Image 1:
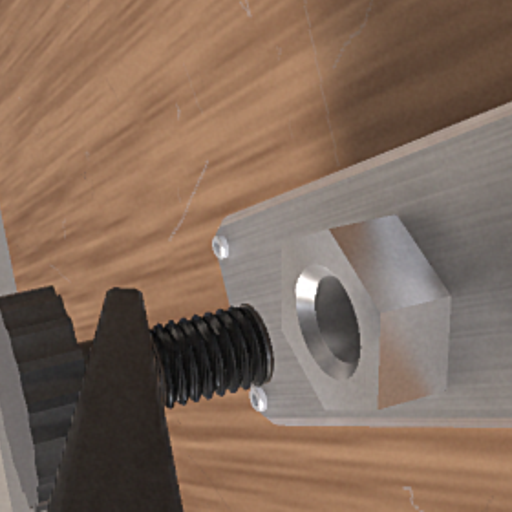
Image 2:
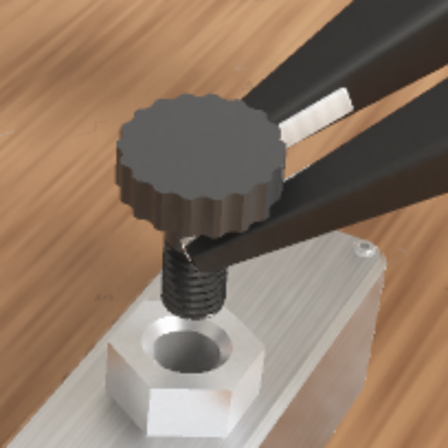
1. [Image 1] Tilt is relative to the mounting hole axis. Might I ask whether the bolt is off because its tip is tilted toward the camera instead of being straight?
Yes
